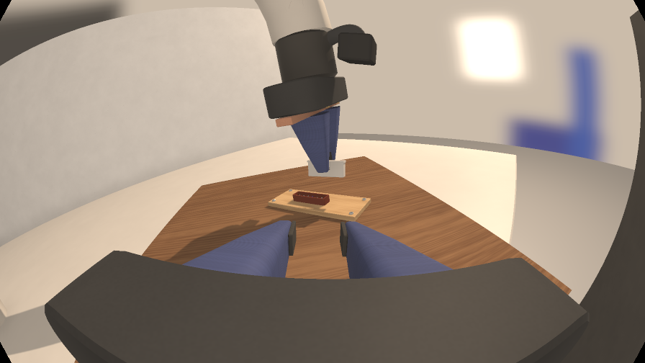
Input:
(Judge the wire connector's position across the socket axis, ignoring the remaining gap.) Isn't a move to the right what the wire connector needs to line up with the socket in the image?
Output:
No
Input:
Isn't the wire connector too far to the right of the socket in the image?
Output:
Yes
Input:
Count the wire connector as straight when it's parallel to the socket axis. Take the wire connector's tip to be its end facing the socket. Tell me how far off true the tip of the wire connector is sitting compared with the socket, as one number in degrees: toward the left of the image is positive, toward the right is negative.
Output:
7°
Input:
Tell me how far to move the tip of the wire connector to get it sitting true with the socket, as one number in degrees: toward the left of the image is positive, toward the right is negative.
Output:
-7°
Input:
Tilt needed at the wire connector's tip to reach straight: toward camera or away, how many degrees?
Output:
Away, 9°
